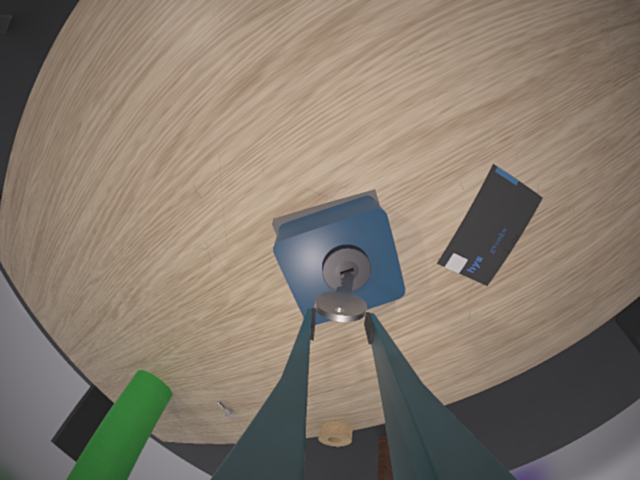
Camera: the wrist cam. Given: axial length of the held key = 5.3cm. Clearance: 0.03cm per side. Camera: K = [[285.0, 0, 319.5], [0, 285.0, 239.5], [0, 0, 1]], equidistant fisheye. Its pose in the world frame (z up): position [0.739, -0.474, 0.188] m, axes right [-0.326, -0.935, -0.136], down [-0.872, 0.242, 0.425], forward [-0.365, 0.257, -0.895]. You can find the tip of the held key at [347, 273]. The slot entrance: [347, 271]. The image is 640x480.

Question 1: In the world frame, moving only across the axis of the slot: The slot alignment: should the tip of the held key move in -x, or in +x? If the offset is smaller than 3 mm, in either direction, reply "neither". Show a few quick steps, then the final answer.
Move right ≈ -0.1 mm, along [-0.08, -0.98, -0.18]
Move away from the camera ≈ -1.4 mm, along [-1.00, 0.08, 0.01]
x: -0.1 × -0.08 + -1.4 × -1.0 = 1.4 mm
Answer: neither
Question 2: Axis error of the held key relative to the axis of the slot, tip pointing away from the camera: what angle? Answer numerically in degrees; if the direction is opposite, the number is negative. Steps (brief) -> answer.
Tip at [347, 273]
50 mm back along its center line: [338, 314]
If it were straight, that would be at [360, 328]
The difference has a component of 16.4 px toward the camera
At about 1.77 px/mm, that's 16.4 / 1.77 = 9.3 mm
Its tail end leans asin(9.3 / 50) = 11° that way, so its tip points away from the camera
Answer: 11
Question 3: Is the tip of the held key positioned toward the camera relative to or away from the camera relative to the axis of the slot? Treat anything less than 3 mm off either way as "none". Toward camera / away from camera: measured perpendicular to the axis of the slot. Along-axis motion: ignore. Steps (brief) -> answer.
Tip at [347, 273], slot at [347, 271]
Gap along the axis ≈ 0.5 mm
Pushed straight in, it lands at [347, 273]
Its miss has a component of 2.0 px away from the camera
Scale that way ≈ 1.47 px/mm
Offset = 2.0 / 1.47 = 1.4 mm
Answer: none
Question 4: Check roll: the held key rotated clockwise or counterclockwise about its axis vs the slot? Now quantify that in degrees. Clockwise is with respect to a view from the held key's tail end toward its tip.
Clockwise, 25°
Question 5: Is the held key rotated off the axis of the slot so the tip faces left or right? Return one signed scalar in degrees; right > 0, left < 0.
9
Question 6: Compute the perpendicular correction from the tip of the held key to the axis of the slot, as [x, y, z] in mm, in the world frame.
[1.4, 0.0, 0.0]
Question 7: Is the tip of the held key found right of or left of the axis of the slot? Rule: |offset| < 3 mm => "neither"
neither
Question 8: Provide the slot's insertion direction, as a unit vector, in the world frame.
[0.00, 0.18, -0.98]
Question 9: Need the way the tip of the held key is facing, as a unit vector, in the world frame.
[-0.20, 0.03, -0.98]
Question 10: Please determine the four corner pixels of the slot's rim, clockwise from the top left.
[339, 271], [353, 267], [354, 271], [340, 275]
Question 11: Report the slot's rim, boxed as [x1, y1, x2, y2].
[339, 267, 354, 275]
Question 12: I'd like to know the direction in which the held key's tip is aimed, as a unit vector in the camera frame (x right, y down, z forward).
[0.17, -0.24, 0.96]
